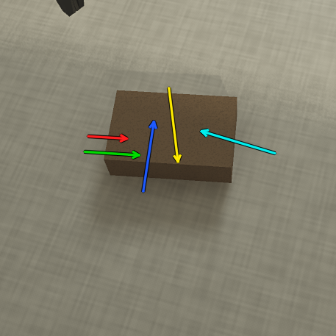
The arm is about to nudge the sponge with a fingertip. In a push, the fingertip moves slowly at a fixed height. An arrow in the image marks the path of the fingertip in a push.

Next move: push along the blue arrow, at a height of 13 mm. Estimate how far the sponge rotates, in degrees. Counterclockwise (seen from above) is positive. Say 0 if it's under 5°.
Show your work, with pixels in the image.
The push goes from [143, 191] to [153, 121].
In the image, it goes mostly up.
The center of mass is at [173, 136].
The push's line passes left of the center of mass.
Pushing up, left of the center of mass, turns it clockwise.
Answer: -39
